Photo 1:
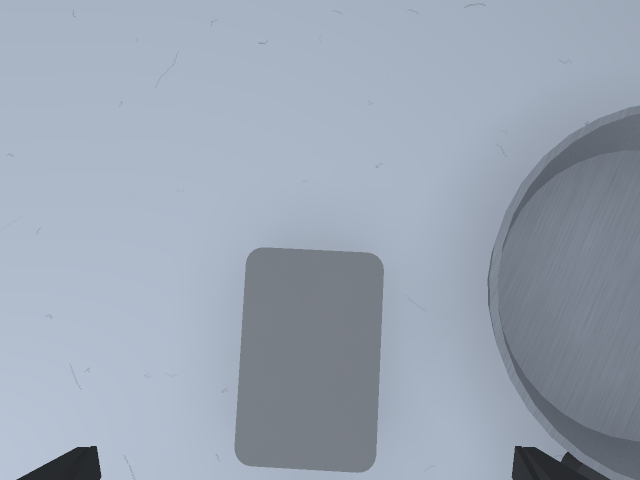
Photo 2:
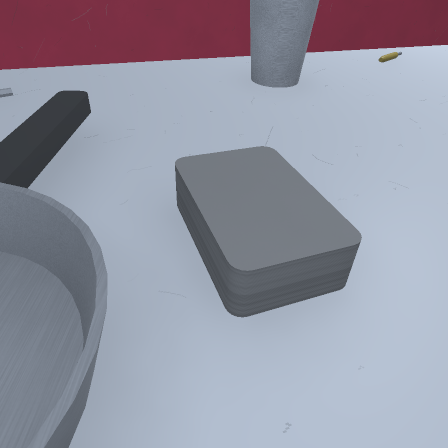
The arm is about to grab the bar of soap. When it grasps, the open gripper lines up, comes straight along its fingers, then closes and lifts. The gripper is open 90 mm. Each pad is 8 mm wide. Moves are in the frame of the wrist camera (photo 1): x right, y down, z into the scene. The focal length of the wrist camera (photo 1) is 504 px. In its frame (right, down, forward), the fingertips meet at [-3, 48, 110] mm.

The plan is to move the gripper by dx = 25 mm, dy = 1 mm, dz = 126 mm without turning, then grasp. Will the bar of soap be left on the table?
Yes

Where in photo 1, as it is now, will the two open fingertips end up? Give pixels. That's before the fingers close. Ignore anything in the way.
[270, 345] and [463, 344]

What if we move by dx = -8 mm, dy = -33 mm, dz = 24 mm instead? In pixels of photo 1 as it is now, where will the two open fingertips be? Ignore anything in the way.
[111, 296] and [448, 294]

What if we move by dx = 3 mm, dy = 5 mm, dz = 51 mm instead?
[178, 407] and [460, 406]
